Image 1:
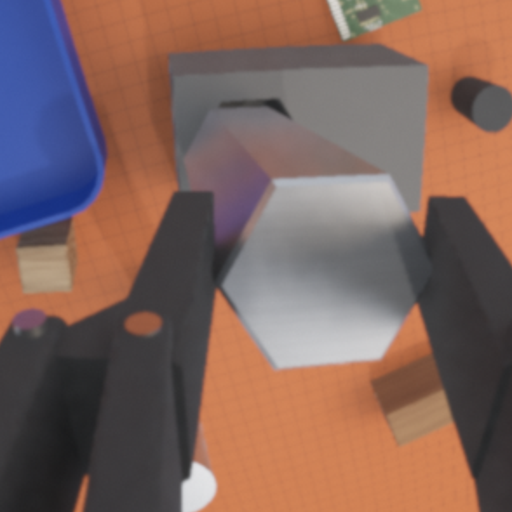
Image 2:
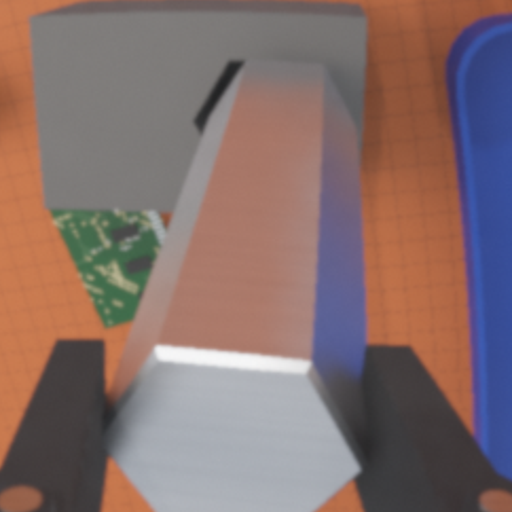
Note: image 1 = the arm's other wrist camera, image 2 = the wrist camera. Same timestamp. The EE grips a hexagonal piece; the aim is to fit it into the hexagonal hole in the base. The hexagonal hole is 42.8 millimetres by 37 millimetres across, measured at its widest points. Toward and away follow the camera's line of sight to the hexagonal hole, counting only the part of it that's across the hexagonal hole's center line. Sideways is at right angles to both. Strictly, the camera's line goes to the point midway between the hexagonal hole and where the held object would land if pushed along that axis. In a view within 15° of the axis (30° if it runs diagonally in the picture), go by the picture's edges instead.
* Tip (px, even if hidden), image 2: (283, 120)
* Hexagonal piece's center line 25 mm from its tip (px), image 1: (249, 168)
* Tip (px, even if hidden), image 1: (239, 155)
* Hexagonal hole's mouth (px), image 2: (266, 123)
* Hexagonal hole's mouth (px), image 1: (251, 147)
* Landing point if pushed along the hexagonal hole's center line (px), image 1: (238, 153)
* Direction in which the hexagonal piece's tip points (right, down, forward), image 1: [-0.15, -0.28, 0.95]
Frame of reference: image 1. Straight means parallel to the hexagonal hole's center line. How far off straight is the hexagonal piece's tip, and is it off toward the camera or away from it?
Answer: 8°, away from the camera
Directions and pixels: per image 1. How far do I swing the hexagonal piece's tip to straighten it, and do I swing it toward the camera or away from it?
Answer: 8°, toward the camera
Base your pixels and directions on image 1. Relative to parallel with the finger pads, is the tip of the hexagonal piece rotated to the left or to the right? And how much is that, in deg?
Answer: 10° left
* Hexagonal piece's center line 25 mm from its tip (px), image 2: (278, 154)
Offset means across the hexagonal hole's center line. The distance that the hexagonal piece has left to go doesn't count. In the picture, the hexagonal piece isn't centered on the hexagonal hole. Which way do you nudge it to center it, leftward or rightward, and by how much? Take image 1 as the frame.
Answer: Rightward, 5 mm
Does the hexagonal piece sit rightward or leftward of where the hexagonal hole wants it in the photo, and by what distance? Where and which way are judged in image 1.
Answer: Leftward, 5 mm
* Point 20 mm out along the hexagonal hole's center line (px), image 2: (260, 140)
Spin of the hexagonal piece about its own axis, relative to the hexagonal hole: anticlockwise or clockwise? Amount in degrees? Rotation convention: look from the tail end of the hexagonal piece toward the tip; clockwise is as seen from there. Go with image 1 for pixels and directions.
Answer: 2° clockwise
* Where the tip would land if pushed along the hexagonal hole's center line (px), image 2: (283, 118)
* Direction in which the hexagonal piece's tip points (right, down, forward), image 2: [0.19, -0.65, 0.74]
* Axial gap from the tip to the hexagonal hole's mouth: 3 mm
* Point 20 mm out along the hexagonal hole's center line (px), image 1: (260, 164)
